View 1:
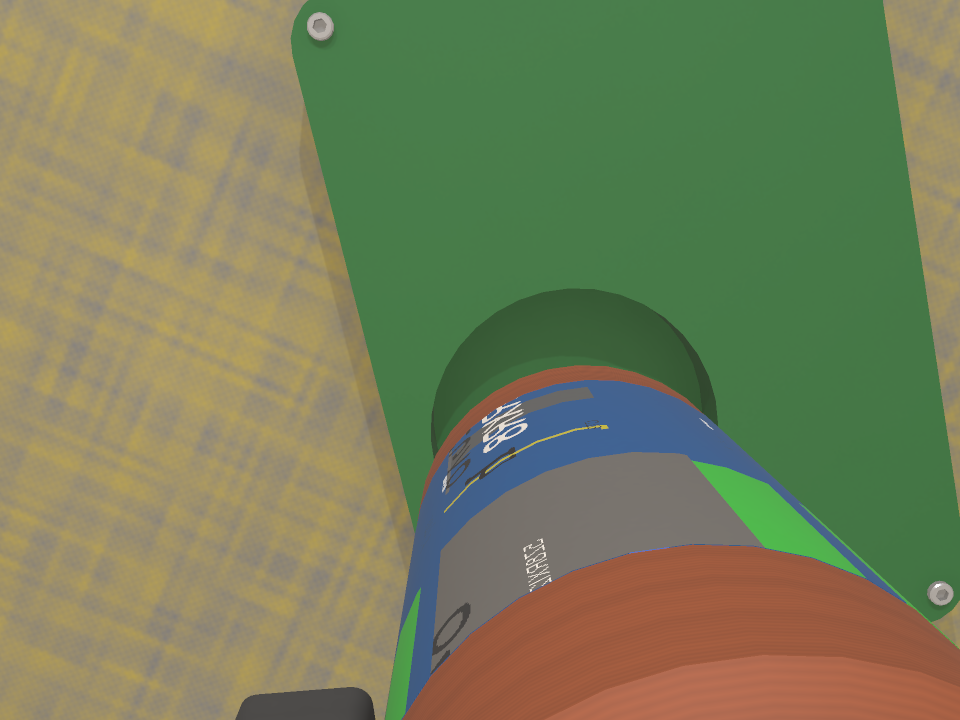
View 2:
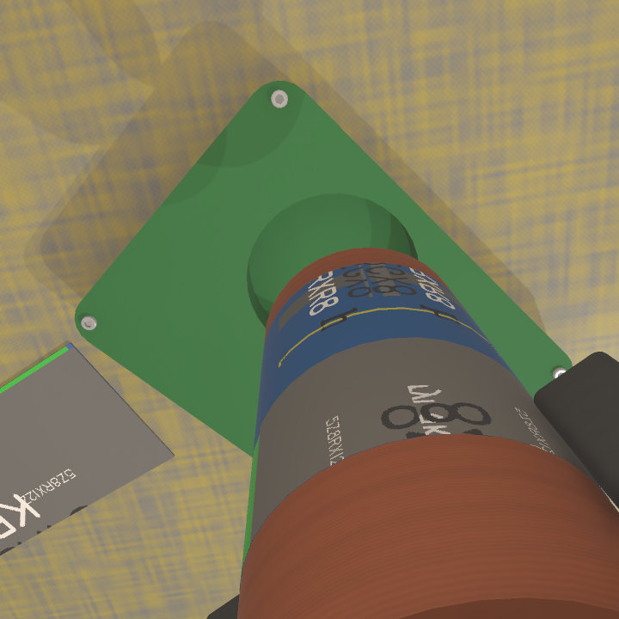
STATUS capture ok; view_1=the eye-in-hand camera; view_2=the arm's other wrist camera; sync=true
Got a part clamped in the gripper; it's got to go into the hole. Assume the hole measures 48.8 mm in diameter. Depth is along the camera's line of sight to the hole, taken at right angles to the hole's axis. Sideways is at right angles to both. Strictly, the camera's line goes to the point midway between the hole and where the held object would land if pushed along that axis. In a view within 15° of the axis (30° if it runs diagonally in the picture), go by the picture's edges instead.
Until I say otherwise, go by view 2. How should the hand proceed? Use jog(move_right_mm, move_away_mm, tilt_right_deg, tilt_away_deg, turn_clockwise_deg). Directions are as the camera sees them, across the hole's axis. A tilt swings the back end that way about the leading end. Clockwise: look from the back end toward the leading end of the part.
jog(-3.2, 1.9, 0, 0, 0)

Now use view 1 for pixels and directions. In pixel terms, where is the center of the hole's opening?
x=574, y=431

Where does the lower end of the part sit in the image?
x=580, y=520

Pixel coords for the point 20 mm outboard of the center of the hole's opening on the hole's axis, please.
x=588, y=465

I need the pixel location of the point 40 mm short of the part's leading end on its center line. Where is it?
x=637, y=686

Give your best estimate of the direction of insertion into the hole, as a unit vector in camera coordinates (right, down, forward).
[-0.01, -0.17, 0.99]

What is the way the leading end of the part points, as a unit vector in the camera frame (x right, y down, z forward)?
[-0.01, -0.17, 0.99]

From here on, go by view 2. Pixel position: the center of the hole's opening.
x=333, y=280

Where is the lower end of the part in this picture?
x=362, y=337

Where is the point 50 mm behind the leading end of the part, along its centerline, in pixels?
x=412, y=519

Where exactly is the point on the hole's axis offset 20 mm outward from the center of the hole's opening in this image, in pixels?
x=339, y=308

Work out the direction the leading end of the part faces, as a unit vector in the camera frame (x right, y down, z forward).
[-0.03, -0.40, 0.92]

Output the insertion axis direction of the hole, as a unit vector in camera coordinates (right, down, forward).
[-0.04, -0.39, 0.92]

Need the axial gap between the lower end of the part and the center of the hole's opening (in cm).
4.22 cm

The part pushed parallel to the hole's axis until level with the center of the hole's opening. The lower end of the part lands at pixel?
x=343, y=271

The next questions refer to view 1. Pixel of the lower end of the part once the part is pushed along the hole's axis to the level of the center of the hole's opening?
x=552, y=435
